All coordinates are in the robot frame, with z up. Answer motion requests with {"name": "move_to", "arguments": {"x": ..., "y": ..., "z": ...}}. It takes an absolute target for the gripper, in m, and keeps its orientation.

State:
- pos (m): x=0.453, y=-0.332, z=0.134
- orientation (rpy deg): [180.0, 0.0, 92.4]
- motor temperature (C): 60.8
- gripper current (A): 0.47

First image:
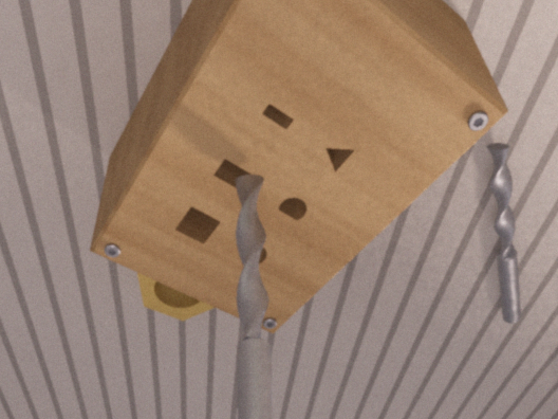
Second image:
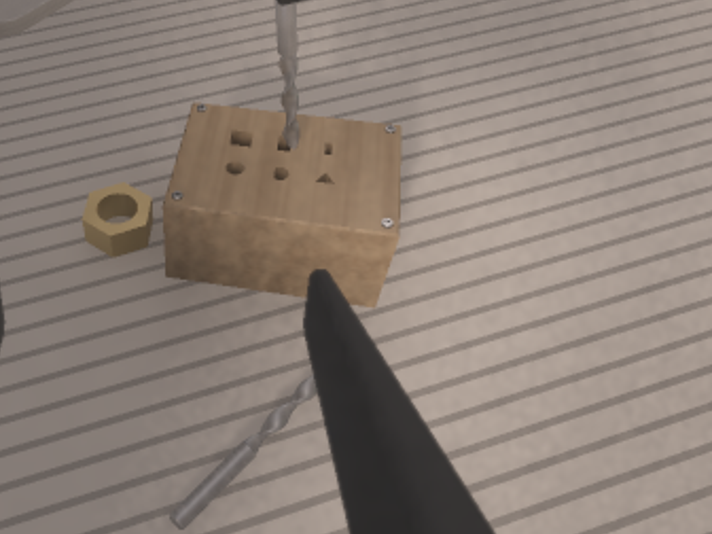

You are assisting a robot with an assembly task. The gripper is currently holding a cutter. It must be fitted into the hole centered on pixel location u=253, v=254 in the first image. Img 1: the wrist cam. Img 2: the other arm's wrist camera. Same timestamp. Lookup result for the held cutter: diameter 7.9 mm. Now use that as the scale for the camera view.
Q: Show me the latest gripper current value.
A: 0.47 A
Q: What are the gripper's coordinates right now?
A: x=0.453, y=-0.332, z=0.134
